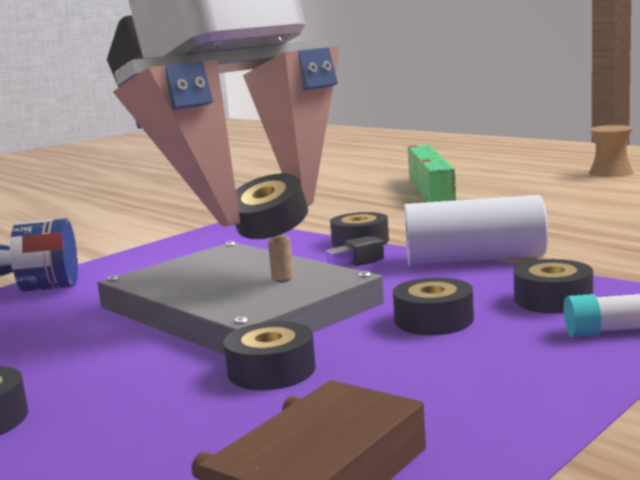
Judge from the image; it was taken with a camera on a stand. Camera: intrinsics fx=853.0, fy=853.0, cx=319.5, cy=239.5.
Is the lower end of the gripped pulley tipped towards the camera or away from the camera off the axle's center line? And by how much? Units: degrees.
Away, 14°
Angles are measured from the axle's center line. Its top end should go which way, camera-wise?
Away from the camera.
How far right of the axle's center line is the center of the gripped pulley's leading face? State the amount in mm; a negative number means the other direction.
-1.7
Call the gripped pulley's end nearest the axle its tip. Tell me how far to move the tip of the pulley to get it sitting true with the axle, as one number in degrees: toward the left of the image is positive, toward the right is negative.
12°
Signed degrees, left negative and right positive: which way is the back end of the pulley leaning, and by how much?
-12°
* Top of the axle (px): (278, 236)
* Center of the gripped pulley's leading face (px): (273, 219)
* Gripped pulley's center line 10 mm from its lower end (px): (266, 200)
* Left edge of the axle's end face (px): (271, 236)
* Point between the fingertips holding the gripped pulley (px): (269, 215)
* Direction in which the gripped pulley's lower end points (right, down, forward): [0.27, 0.83, 0.49]
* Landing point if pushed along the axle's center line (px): (274, 236)
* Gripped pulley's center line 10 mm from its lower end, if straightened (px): (270, 197)
